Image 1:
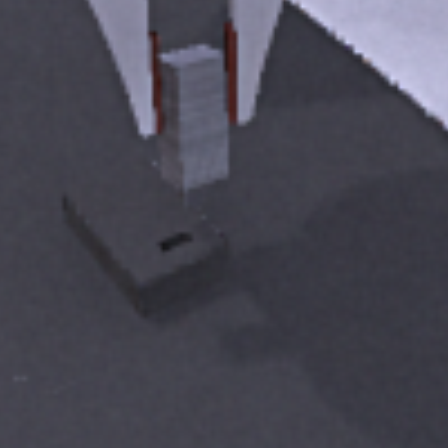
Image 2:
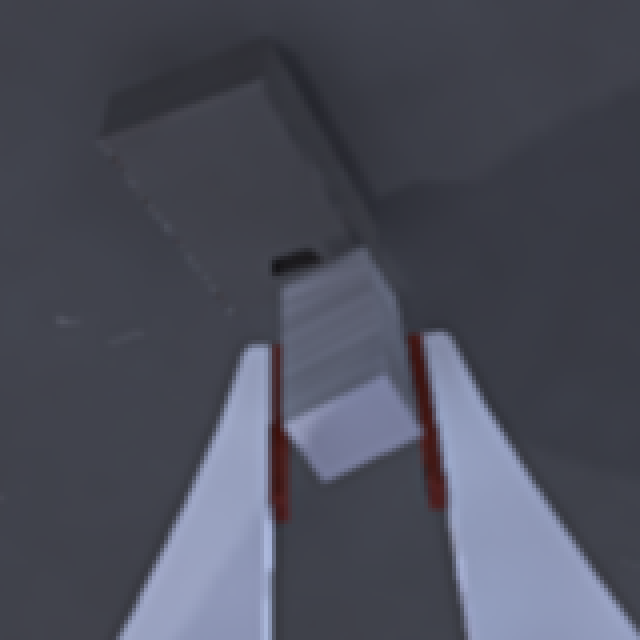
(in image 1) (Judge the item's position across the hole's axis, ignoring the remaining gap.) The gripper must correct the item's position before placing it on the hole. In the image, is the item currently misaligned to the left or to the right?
To the right

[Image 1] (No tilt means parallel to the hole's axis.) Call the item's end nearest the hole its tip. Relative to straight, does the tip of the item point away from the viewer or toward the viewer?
toward

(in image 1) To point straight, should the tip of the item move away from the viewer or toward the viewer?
away

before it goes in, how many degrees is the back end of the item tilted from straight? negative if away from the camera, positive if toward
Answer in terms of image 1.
-18°

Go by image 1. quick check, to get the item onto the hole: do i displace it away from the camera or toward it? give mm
toward the camera, 6 mm

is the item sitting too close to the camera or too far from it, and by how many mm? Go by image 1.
too far from the camera, 6 mm

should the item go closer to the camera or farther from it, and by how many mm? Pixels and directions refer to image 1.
closer to the camera, 6 mm
